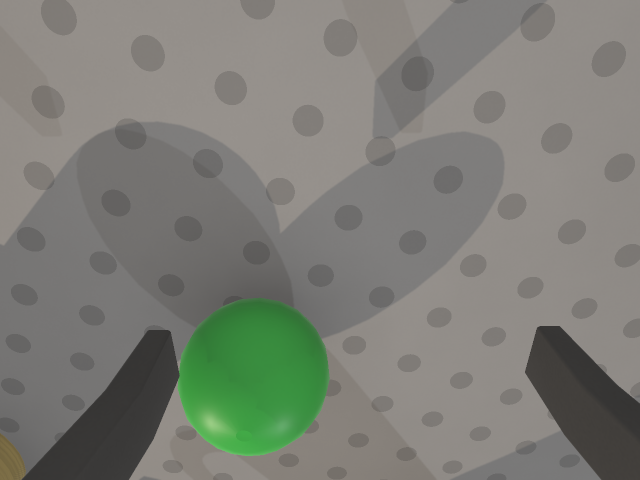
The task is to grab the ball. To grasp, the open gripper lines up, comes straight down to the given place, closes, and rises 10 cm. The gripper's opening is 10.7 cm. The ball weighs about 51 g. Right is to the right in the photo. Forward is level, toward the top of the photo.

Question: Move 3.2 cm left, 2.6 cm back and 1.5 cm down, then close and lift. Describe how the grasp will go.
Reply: It's held firmly, and lifts cleanly.

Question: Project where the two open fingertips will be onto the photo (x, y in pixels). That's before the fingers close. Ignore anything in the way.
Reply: (108, 383) and (405, 380)

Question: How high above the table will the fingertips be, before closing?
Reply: 3.2 cm

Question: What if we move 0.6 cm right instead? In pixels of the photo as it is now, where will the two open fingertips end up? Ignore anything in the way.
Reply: (195, 354) and (550, 350)

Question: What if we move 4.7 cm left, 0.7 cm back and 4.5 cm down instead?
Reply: (95, 292) and (360, 289)

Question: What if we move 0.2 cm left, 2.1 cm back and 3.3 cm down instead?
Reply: (204, 339) and (474, 336)

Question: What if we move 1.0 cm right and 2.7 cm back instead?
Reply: (219, 419) and (543, 415)

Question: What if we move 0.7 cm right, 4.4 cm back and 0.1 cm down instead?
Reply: (215, 451) and (520, 447)

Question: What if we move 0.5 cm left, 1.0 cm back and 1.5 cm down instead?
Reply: (179, 347) and (491, 344)
